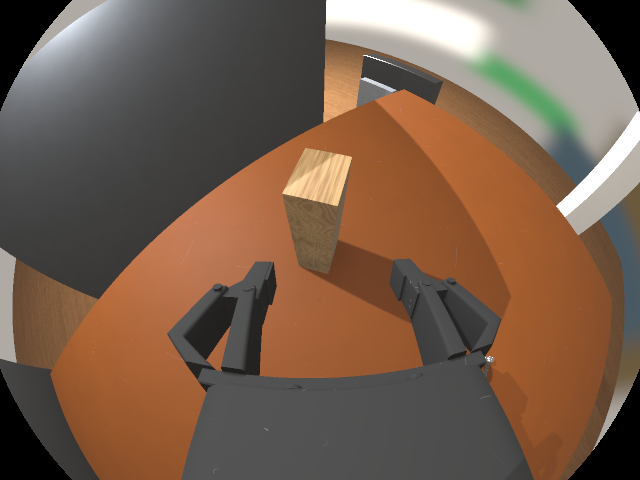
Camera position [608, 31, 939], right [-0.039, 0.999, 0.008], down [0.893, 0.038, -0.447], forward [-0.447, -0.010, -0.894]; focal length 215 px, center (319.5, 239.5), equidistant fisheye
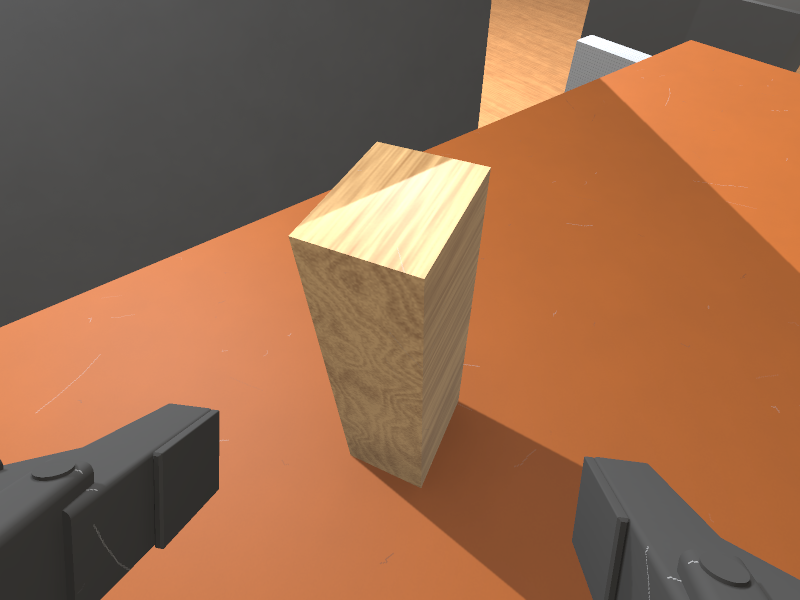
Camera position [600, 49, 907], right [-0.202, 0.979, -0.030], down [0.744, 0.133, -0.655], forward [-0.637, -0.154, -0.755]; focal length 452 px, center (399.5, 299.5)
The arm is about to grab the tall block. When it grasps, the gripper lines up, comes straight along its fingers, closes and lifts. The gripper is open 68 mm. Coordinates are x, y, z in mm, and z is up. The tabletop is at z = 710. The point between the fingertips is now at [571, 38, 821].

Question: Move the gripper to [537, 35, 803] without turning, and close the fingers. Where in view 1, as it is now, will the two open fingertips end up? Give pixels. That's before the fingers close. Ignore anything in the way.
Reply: [281, 236] and [375, 235]

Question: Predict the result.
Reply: It slips out as the fingers close.
